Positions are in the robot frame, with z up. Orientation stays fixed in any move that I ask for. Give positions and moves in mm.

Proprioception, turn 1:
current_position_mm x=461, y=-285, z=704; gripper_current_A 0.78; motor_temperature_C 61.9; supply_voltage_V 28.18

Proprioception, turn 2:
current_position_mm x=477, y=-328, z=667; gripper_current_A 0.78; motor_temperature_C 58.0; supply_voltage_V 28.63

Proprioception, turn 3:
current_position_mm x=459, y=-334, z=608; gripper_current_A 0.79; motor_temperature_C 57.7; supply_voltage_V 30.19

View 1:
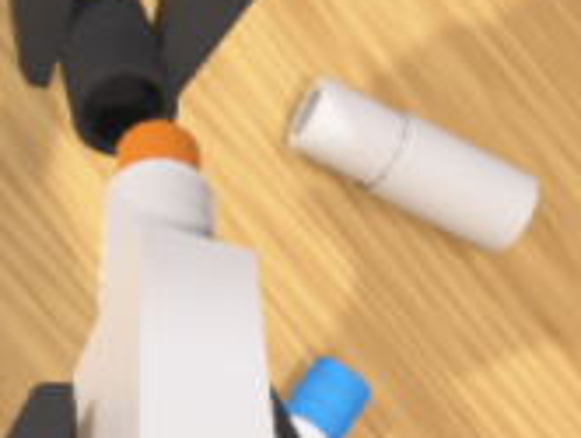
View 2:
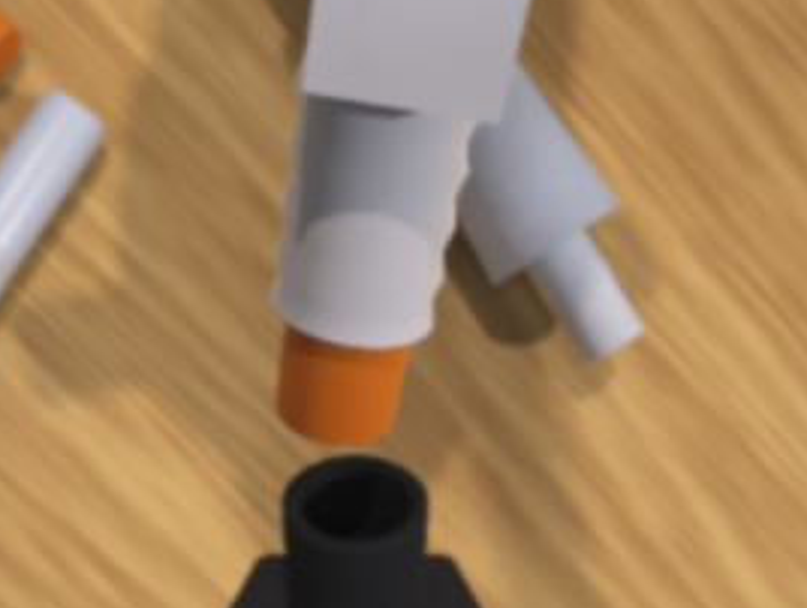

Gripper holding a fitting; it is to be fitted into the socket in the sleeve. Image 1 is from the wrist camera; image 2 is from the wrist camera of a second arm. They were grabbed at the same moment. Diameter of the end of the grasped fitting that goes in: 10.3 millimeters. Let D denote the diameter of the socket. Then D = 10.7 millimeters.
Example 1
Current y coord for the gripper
-334 mm
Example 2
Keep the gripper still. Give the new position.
x=459, y=-334, z=608
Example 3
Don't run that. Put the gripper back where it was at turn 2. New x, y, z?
x=477, y=-328, z=667
